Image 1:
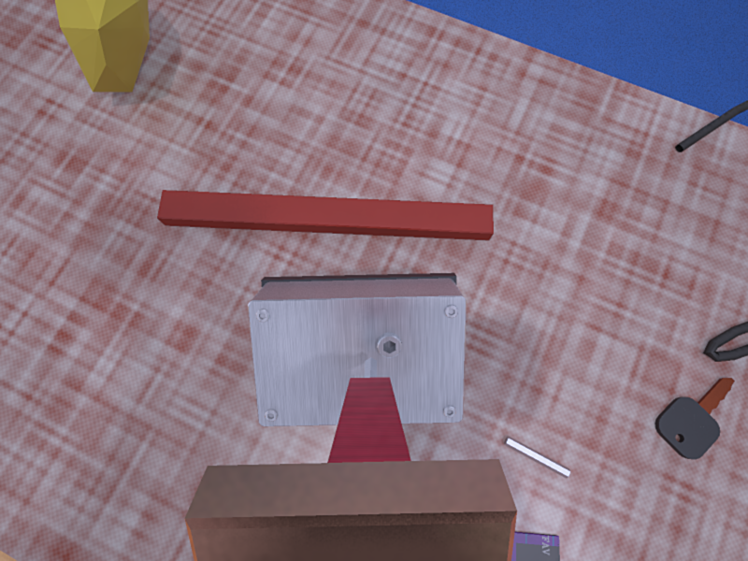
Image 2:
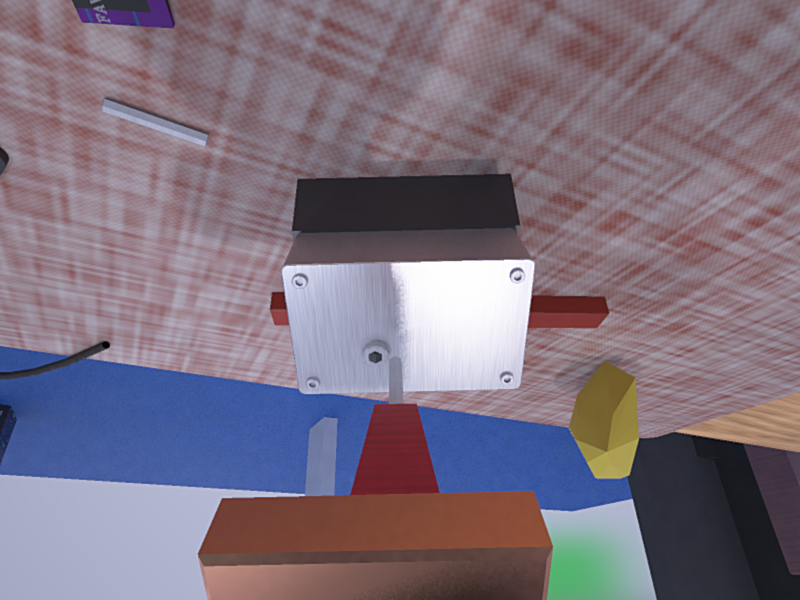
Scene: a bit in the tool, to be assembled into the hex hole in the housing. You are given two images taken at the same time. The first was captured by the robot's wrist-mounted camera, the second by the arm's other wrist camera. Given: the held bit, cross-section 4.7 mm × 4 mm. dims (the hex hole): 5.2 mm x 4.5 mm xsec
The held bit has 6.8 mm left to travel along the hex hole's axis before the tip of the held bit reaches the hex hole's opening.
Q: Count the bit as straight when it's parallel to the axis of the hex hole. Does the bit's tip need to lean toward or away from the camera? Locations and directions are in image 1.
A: It needs to lean toward the camera.
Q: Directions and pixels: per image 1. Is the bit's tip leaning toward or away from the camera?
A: It's leaning away from the camera.
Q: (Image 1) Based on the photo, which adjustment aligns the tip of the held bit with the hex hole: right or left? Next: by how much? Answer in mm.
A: right, 6.8 mm
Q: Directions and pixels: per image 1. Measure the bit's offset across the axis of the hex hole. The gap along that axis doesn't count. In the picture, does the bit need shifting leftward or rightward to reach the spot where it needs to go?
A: It needs shifting rightward.
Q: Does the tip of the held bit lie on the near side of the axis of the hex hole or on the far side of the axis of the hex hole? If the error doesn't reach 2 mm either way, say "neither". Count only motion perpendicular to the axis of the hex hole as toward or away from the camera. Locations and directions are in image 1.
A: far side
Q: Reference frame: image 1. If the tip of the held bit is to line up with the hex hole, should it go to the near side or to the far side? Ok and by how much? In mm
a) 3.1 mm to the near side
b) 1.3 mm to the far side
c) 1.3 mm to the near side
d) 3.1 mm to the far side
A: a
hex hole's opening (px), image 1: (389, 347)
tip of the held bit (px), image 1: (371, 363)
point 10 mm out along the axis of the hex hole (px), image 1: (390, 358)
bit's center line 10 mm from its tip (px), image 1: (370, 374)
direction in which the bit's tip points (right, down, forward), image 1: [0.01, -0.19, 0.98]
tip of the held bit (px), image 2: (395, 361)
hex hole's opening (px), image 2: (375, 357)
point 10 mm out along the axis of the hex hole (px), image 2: (374, 375)
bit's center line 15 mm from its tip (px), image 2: (396, 393)
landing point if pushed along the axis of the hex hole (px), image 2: (395, 349)
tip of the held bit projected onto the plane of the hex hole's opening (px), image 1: (371, 355)
